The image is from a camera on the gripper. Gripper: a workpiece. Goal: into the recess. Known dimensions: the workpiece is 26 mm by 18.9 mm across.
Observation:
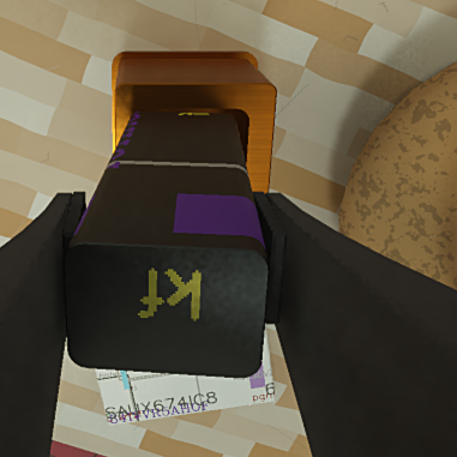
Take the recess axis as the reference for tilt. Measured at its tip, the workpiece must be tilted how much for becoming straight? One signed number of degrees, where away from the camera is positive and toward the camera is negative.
-3°
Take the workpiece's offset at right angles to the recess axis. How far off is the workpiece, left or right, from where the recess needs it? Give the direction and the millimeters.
3.1 mm left
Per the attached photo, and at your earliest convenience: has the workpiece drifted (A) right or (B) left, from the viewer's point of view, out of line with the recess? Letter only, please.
B
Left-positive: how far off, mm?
3.1 mm
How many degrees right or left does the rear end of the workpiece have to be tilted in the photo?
5° right.
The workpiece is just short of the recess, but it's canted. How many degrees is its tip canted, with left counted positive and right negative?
-5°
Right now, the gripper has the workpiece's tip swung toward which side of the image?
Right
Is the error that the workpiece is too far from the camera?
No
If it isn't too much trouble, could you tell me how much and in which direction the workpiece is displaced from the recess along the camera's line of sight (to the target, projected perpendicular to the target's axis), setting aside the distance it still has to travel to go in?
1.1 mm toward the camera
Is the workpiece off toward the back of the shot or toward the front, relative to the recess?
Toward the front
